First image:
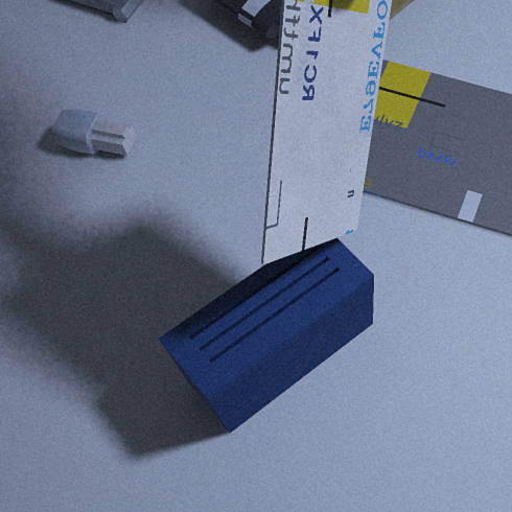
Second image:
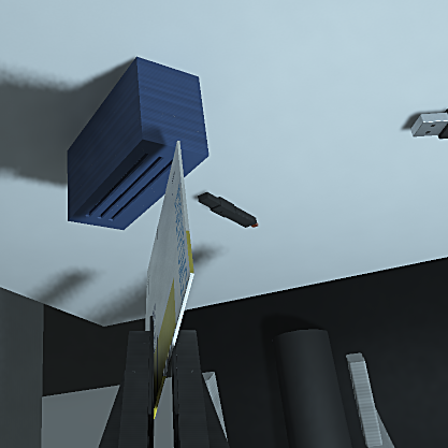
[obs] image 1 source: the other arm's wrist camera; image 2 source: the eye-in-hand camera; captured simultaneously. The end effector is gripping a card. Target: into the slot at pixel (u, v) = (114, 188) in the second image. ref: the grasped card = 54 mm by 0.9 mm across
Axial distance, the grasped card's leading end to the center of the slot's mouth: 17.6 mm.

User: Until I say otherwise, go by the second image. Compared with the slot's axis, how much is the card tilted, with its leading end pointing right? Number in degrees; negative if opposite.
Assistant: 3

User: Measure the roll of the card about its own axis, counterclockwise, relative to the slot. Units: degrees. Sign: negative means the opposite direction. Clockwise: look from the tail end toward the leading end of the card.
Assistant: 17

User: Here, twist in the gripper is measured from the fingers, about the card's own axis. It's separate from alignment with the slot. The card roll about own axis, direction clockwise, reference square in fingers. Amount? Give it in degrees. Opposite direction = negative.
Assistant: 12

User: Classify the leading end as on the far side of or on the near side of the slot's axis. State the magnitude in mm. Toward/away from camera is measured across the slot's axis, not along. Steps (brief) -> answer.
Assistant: The second image: leading end at [162, 209], slot at [114, 188]
The first image: leading end at [313, 245], slot at [255, 291]
Let g be the gap along the axis, d the offset away from the second image's camera, and s the offset to the right in the second image
s ≈ 17.6 mm
In the second image it looks 8.6 mm out along the axis: 0.88 g + 0.48 d - 0.02 s = 8.6
In the first image it looks 8.8 mm out along the axis: 0.53 g - 0.67 d - 0.53 s = 8.8
Solving: g = 17.4 mm, d = -13.3 mm
=> Near side, 13.3 mm

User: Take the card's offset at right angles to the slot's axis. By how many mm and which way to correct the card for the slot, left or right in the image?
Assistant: 17.6 mm left

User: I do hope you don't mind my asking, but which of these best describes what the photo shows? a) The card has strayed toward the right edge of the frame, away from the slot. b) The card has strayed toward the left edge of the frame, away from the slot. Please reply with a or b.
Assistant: a

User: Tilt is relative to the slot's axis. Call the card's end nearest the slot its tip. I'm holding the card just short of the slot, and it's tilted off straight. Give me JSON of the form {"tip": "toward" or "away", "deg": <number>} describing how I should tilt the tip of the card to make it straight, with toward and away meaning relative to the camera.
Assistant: {"tip": "toward", "deg": 38}

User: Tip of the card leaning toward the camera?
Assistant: No

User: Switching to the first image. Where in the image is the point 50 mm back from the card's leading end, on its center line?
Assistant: [334, 76]

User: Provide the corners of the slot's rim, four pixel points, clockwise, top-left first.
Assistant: [190, 334], [313, 248], [316, 250], [192, 337]

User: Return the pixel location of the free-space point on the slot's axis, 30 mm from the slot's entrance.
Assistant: [239, 240]

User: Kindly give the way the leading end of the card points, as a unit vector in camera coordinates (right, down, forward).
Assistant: [-0.16, 0.86, 0.49]

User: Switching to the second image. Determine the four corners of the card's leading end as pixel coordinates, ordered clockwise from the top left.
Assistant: [176, 144], [178, 144], [150, 268], [147, 268]

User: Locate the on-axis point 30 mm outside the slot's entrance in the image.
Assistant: [117, 258]

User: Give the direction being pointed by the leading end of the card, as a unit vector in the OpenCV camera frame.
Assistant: [0.02, -0.44, 0.90]

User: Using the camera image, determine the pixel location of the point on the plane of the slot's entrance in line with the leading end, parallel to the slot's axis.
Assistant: [159, 168]

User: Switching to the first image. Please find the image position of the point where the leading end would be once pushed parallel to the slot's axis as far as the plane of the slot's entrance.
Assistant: [317, 274]

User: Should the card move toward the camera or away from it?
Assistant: toward
